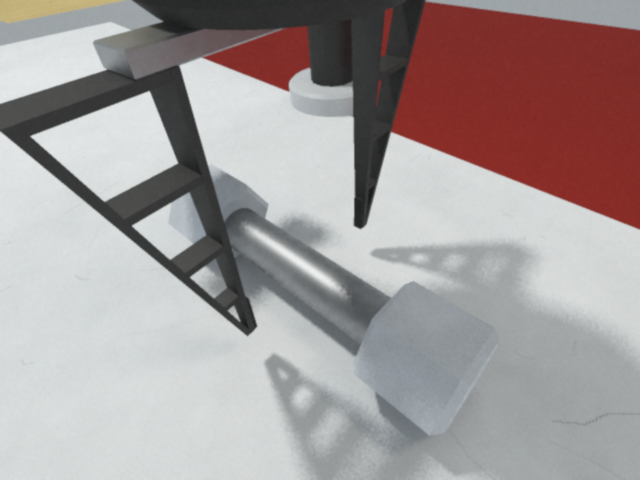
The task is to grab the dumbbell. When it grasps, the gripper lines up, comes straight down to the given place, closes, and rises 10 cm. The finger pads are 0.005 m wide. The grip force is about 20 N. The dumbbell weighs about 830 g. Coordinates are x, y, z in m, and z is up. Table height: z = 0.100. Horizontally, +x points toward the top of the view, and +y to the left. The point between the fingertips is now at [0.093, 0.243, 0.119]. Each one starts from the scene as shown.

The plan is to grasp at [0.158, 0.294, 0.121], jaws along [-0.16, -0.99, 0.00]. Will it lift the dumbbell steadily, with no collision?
No.

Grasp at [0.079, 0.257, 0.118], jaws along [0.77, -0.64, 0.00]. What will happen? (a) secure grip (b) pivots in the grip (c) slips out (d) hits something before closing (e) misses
a

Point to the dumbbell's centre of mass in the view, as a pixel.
[301, 270]

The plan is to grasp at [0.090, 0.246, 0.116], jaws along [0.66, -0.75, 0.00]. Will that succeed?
Yes

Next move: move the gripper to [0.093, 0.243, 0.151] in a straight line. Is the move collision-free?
Yes

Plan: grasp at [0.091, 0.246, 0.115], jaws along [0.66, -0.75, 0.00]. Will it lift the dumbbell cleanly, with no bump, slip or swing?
Yes.
